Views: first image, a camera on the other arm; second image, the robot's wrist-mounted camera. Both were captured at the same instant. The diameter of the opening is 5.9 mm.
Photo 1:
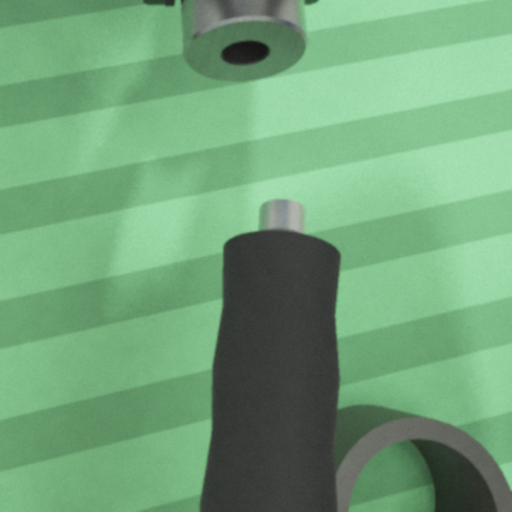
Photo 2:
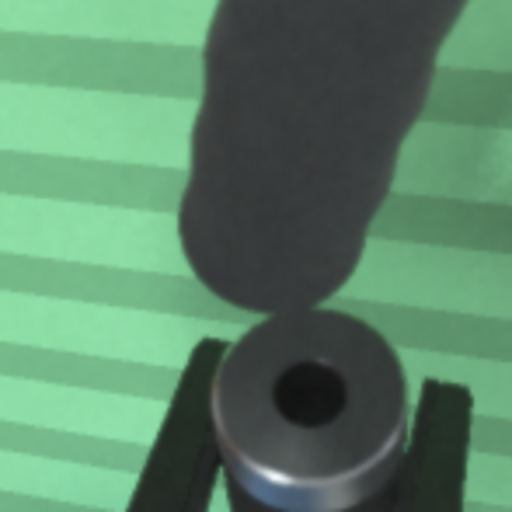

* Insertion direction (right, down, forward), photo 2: [0.11, 0.39, 0.91]
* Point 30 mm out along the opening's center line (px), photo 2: (302, 220)
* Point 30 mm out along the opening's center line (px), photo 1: (263, 282)
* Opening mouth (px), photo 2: (310, 392)
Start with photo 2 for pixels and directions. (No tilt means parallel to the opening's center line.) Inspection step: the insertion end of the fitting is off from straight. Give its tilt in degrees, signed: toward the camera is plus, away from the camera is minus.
-8.3°
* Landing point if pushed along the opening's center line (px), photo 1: (268, 60)
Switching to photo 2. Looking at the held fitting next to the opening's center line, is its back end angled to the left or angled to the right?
Right
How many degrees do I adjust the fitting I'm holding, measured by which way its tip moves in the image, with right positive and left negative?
7.0°
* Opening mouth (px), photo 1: (245, 53)
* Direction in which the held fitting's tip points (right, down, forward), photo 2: [-0.01, 0.26, 0.97]
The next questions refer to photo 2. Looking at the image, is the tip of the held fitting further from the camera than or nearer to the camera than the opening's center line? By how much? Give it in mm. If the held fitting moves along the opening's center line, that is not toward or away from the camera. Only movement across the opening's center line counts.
2.7 mm further
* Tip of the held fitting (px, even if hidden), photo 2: (264, 251)
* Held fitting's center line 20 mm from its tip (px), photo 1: (274, 376)
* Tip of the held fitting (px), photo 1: (283, 208)
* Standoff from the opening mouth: 20.6 mm
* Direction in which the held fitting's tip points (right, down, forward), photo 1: [0.16, -0.86, 0.48]
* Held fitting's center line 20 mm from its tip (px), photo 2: (293, 149)
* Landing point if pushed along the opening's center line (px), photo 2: (274, 365)
